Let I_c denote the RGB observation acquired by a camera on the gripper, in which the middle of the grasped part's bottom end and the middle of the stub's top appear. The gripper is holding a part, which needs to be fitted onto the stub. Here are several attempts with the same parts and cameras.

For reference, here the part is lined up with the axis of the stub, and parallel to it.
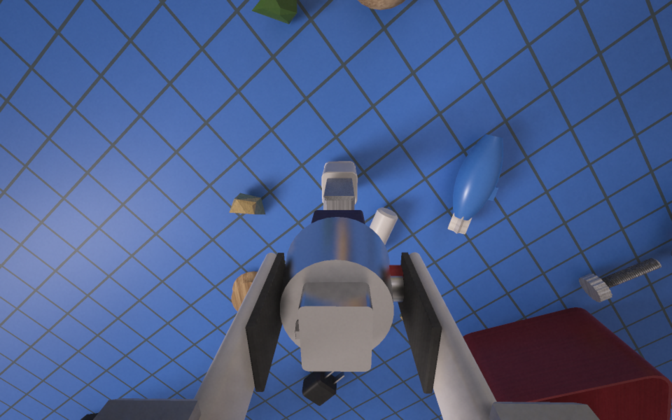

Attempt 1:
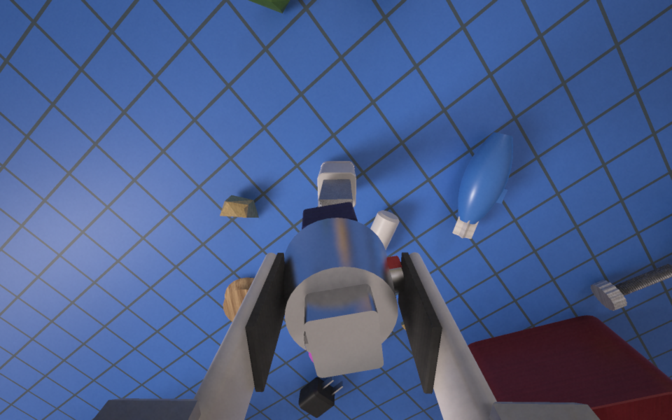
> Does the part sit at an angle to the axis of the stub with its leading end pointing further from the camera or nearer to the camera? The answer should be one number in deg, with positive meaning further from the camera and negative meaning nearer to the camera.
-4
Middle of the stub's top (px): (335, 217)

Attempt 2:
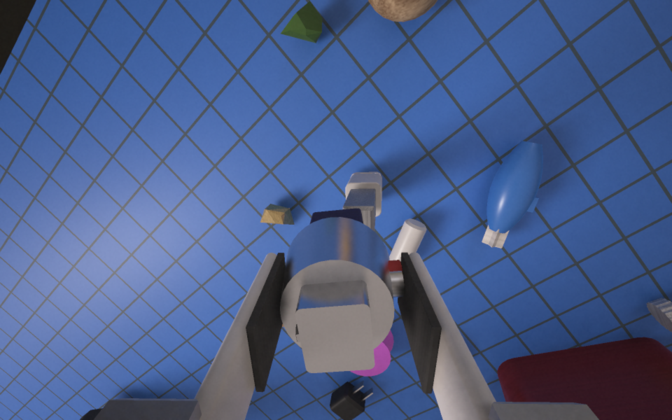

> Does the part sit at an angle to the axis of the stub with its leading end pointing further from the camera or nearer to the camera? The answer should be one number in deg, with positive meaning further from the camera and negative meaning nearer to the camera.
0

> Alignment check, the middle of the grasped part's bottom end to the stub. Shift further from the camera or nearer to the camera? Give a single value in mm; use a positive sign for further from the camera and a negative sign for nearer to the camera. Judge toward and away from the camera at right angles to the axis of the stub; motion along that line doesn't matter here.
+2.3
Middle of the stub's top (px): (358, 222)

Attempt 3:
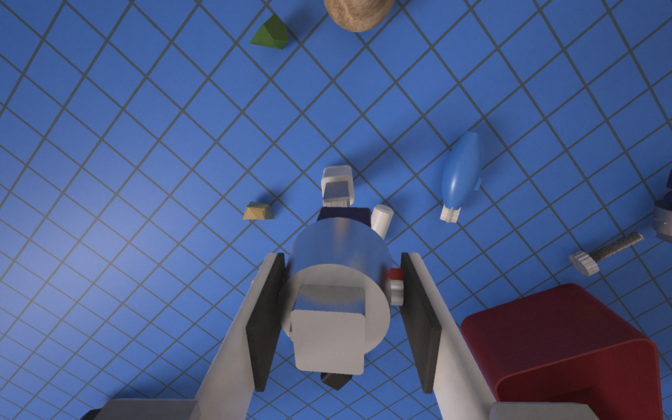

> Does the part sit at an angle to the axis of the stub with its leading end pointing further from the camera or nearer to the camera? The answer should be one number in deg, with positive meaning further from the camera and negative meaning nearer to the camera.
-2

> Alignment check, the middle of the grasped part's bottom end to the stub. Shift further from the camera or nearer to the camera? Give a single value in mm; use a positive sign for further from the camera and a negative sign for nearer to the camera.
+10.8
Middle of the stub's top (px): (337, 211)

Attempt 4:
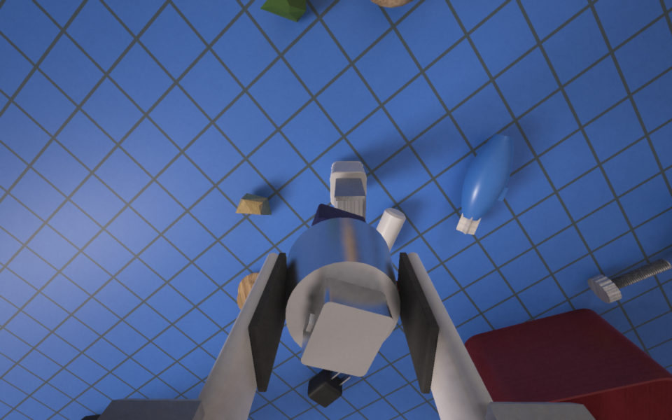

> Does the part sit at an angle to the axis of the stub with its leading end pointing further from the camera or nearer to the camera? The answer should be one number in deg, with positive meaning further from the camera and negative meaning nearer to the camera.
-1
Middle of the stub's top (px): (350, 212)

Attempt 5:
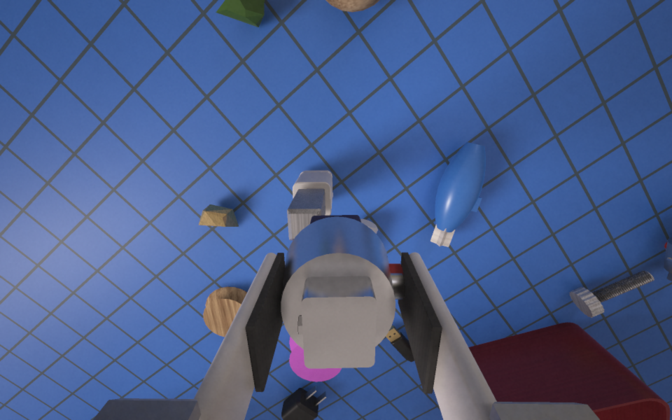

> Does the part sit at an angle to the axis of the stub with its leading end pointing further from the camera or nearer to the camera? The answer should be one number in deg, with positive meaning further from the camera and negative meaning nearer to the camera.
+3
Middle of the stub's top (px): (304, 226)

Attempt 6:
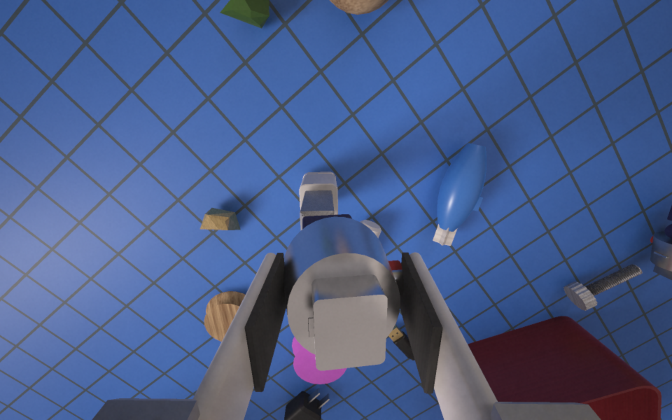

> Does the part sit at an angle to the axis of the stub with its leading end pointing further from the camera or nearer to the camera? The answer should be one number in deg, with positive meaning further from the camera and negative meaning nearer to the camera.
+2

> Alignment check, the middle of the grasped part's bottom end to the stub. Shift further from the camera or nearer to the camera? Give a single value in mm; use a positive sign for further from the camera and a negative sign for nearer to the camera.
+0.2
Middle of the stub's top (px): (317, 228)

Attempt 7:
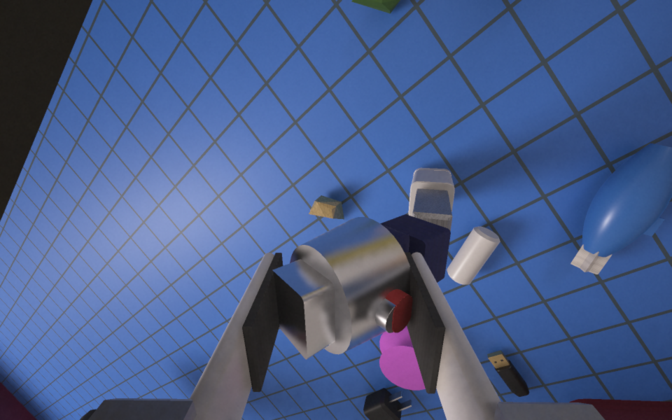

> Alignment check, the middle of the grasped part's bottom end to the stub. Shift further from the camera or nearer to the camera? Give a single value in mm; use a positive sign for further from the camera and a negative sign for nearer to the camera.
+0.3
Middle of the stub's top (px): (430, 232)
